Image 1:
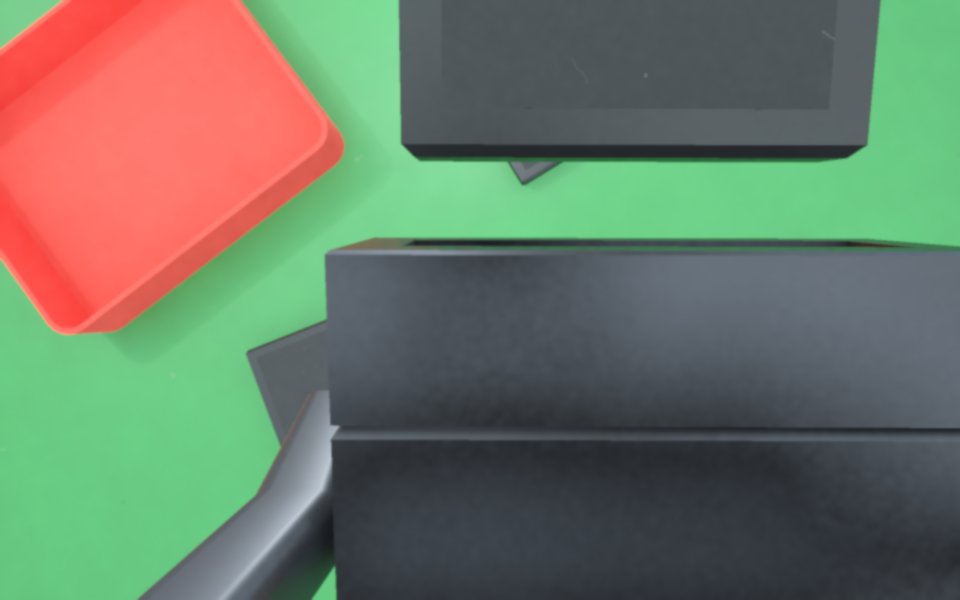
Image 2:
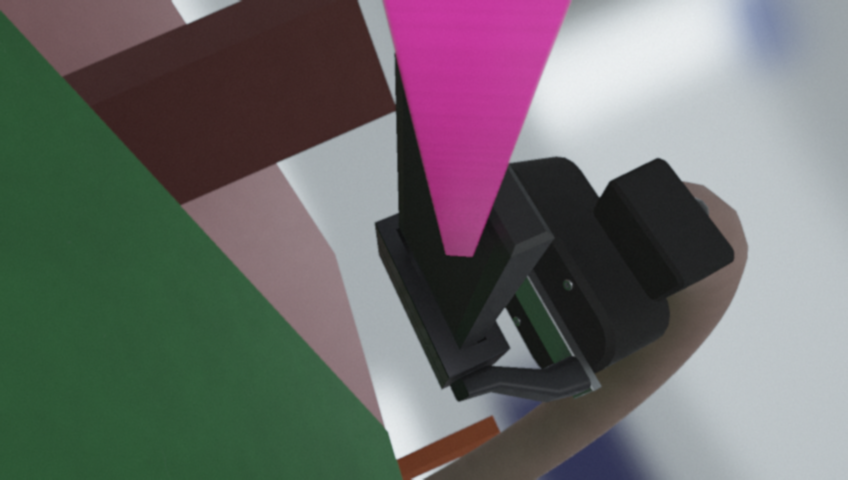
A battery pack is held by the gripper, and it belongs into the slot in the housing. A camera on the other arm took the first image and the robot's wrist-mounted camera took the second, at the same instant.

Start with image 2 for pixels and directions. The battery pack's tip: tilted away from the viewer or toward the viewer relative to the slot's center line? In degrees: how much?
0.0 deg

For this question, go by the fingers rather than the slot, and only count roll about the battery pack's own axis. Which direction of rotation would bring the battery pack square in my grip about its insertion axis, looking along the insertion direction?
Clockwise

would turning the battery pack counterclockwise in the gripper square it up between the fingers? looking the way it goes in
no

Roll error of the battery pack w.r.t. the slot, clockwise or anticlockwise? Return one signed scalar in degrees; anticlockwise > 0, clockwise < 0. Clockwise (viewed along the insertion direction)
0.0

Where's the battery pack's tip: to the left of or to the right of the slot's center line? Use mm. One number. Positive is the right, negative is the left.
-0.3

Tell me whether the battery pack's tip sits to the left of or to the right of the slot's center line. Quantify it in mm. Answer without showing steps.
0.3 mm left

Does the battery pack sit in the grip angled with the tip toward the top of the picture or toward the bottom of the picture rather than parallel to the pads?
Down

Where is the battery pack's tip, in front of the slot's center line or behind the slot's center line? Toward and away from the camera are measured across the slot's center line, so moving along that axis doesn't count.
In front

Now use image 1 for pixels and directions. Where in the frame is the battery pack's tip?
(624, 160)

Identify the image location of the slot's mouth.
(643, 243)

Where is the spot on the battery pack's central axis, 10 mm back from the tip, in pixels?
(627, 69)

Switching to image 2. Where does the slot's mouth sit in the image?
(439, 282)

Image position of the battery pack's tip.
(438, 281)

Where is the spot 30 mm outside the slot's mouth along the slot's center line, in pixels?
(445, 252)

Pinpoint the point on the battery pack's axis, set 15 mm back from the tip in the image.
(441, 266)

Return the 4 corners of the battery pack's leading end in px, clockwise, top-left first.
(403, 229), (418, 222), (477, 337), (461, 345)

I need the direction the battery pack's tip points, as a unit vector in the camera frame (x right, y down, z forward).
[-0.04, 0.39, 0.92]

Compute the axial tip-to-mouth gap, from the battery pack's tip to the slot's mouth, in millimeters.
9.4

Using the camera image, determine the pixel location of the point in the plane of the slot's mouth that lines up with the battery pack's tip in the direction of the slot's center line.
(437, 289)

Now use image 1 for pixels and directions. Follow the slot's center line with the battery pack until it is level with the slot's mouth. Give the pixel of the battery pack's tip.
(621, 242)

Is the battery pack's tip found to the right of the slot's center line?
No

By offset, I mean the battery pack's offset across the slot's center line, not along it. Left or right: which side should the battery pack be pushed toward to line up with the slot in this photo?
right

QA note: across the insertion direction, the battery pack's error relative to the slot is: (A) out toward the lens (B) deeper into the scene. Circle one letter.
B
